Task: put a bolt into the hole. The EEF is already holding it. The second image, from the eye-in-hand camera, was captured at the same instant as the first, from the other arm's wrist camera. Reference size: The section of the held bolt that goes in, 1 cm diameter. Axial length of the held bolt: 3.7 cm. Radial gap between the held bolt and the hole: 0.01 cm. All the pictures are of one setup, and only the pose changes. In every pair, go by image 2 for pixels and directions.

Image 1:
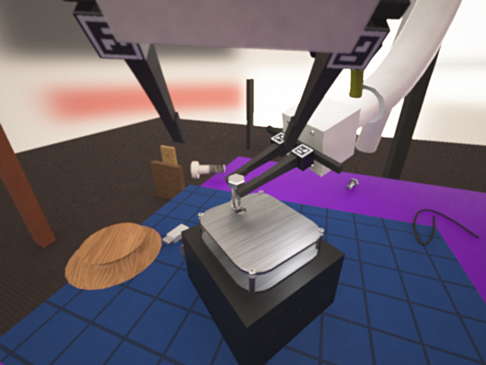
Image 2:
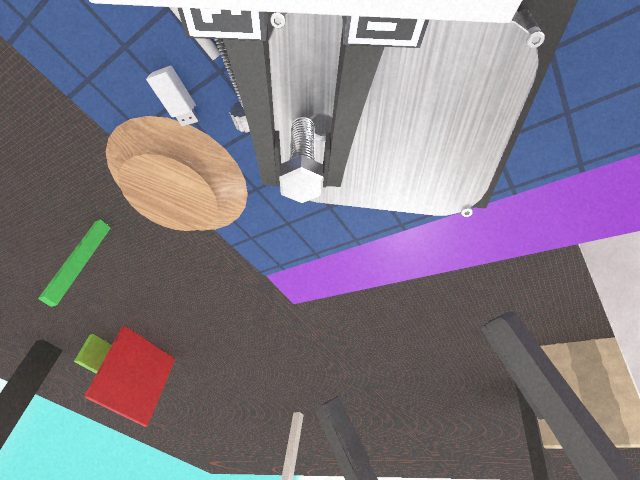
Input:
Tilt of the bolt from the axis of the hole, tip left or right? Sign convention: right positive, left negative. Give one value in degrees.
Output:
-10
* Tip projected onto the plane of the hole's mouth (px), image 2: (303, 125)

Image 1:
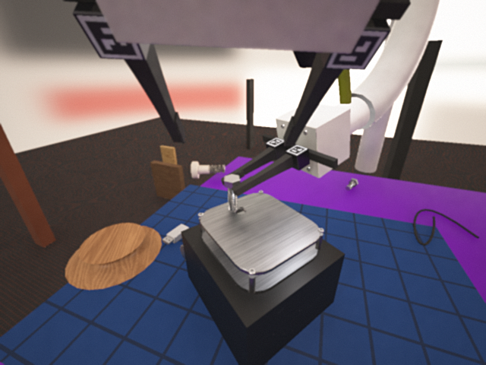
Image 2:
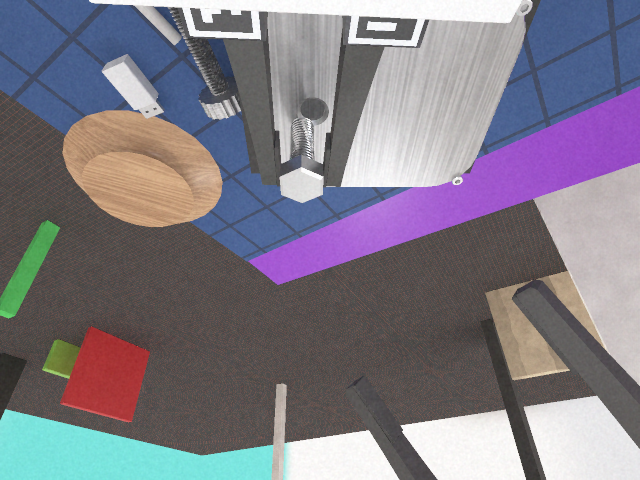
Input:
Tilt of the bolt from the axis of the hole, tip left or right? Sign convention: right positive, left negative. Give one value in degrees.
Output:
0
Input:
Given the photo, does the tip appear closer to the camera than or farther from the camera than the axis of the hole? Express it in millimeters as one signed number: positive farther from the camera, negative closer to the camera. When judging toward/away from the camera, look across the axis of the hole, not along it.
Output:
6.0
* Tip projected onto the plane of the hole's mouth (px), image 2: (302, 124)

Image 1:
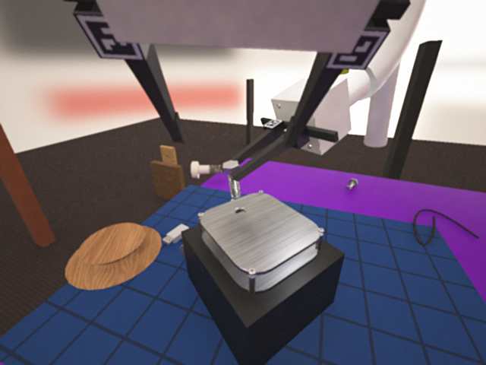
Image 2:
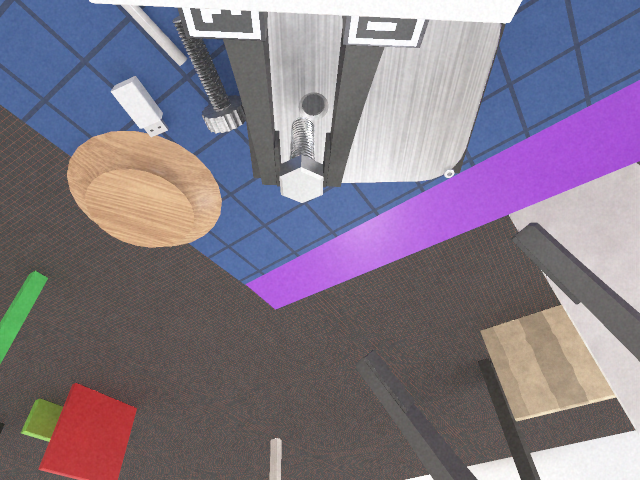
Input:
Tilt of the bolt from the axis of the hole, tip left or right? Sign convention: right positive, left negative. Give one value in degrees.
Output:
3
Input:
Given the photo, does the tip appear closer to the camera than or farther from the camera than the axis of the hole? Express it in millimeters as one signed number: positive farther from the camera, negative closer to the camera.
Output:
0.7
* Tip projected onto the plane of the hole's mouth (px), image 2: (302, 109)

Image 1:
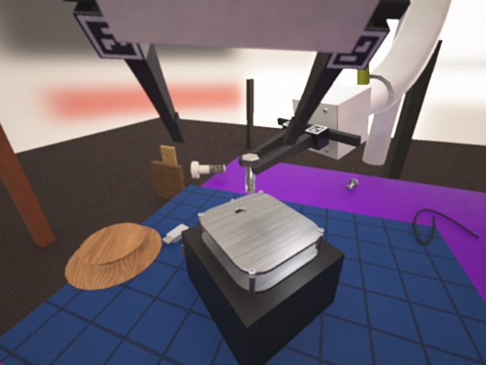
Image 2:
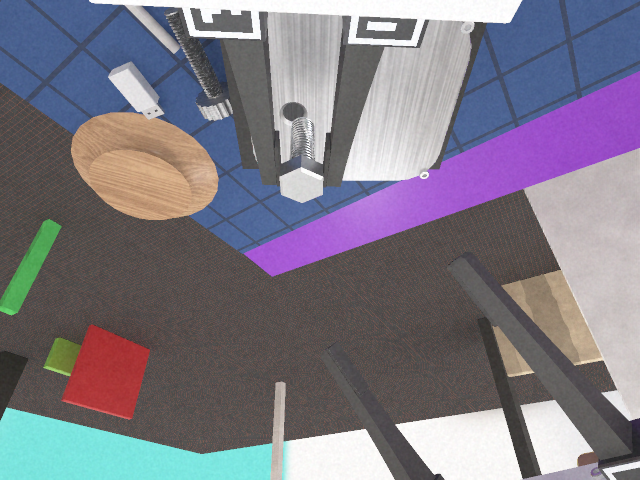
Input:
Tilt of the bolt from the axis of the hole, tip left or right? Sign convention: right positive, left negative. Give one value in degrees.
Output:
0
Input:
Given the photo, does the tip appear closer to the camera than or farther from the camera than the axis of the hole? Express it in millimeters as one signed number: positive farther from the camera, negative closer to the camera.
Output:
-9.8
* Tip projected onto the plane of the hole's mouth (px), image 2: (303, 96)

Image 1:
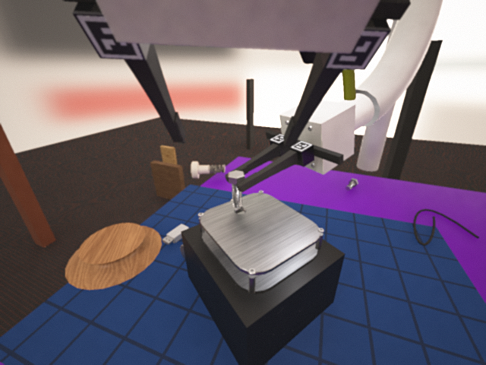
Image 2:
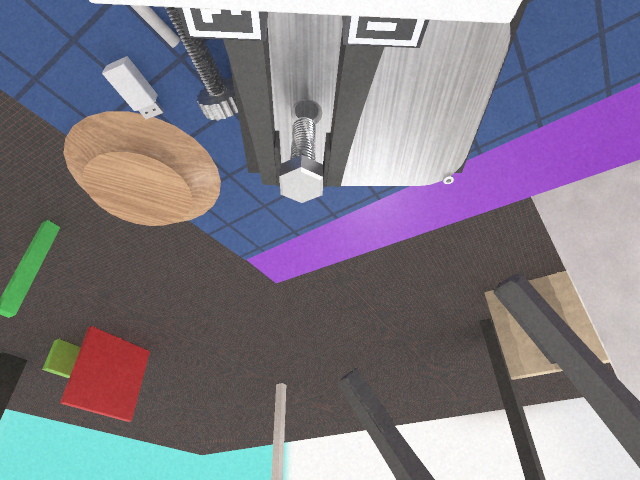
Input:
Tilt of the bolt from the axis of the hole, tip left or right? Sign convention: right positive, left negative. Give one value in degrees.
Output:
1
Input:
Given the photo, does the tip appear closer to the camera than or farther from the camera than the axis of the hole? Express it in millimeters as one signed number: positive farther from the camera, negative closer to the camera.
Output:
2.6
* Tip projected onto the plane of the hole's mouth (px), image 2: (304, 118)
